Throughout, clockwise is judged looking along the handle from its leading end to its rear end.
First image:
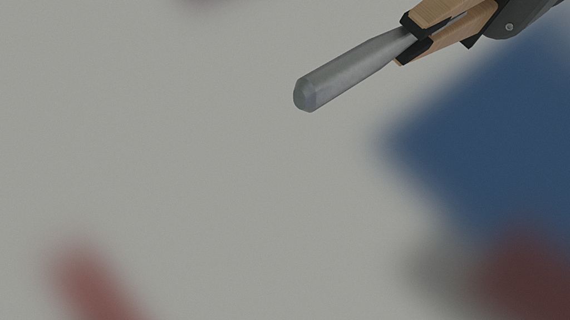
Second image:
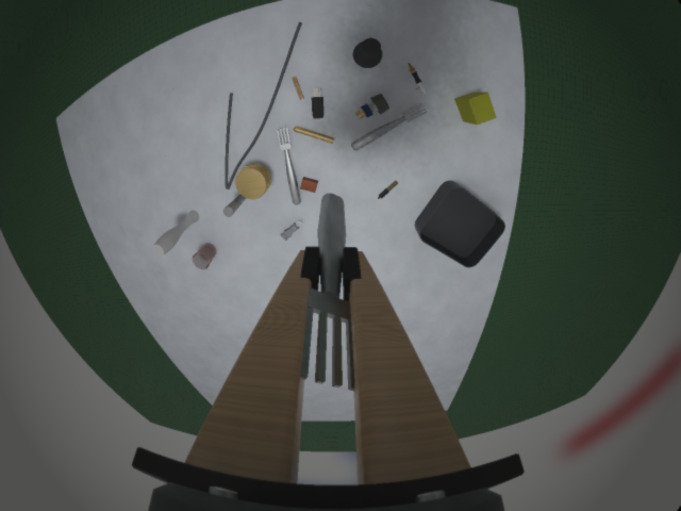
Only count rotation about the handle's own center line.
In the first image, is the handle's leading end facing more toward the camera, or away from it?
Toward

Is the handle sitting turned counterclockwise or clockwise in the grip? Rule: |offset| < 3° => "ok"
Counterclockwise

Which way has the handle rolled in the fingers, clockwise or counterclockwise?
Counterclockwise
